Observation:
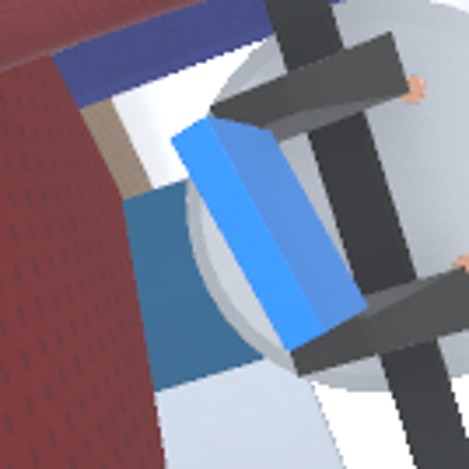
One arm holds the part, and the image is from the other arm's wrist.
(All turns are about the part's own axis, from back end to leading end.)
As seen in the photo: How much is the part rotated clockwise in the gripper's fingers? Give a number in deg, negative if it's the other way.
-11
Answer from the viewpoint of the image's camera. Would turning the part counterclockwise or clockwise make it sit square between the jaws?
clockwise
